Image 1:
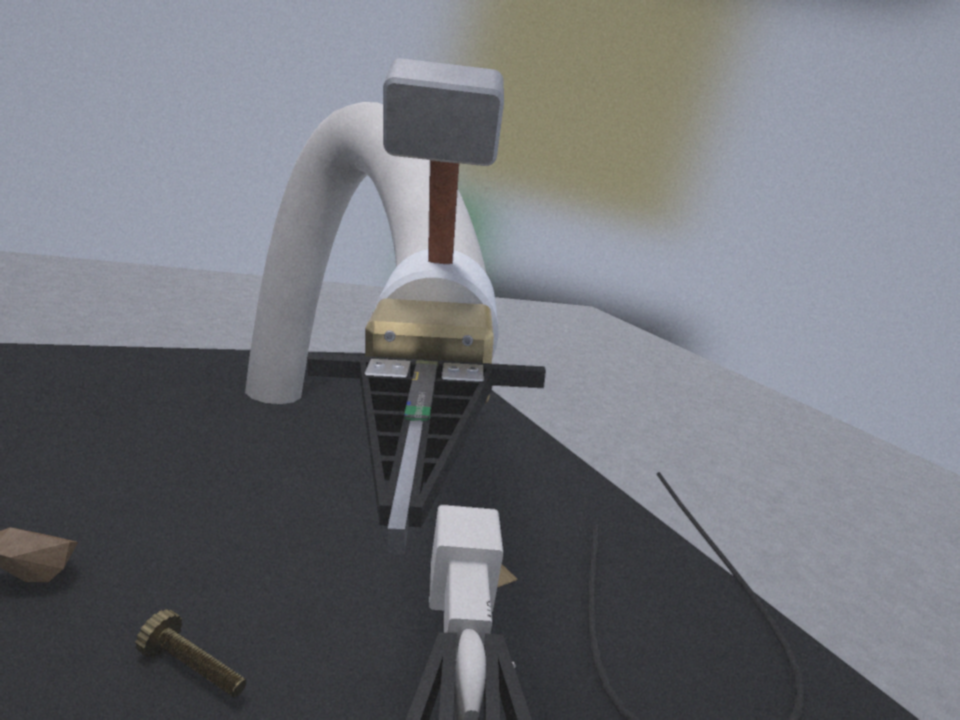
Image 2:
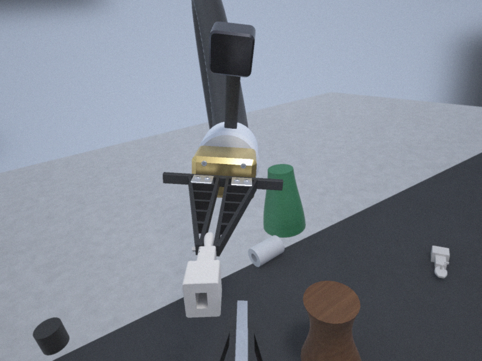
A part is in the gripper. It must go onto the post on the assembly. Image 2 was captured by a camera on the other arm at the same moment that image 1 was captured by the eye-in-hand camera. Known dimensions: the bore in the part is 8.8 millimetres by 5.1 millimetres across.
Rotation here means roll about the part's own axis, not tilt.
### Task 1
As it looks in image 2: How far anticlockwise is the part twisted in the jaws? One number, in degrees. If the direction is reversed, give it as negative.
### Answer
5
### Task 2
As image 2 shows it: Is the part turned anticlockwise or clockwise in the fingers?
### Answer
anticlockwise
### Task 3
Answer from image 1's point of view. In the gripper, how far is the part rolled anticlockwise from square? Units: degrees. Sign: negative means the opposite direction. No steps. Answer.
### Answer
-5
